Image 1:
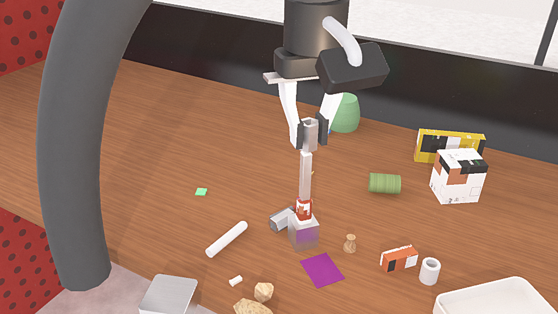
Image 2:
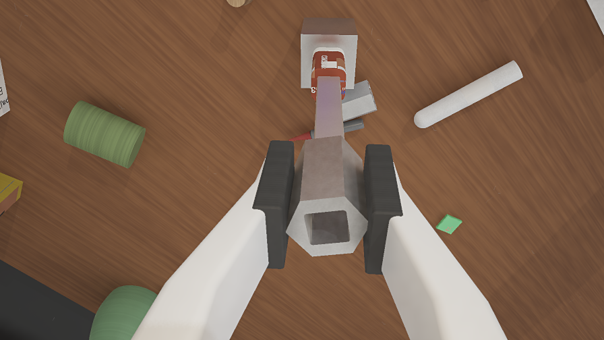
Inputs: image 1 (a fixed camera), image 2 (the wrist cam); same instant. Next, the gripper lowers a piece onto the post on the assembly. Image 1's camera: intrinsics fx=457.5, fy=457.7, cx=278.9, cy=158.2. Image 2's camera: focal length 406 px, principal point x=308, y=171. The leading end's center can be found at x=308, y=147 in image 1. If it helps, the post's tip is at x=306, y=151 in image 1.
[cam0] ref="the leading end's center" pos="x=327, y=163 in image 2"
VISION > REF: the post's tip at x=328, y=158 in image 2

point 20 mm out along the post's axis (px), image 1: x=306, y=138
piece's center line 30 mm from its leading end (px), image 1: x=308, y=127
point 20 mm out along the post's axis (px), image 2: x=328, y=186
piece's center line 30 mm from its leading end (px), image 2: x=327, y=212
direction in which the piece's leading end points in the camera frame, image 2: [0.04, -0.55, 0.83]
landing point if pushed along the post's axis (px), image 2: x=327, y=151
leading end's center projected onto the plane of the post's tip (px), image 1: x=307, y=153
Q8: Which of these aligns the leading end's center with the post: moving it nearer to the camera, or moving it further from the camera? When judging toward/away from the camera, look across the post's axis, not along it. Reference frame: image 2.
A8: further
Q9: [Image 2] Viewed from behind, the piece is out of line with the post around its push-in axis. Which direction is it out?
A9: Counterclockwise
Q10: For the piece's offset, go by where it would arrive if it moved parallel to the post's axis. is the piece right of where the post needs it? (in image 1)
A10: yes
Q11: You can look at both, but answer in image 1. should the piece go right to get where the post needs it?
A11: no
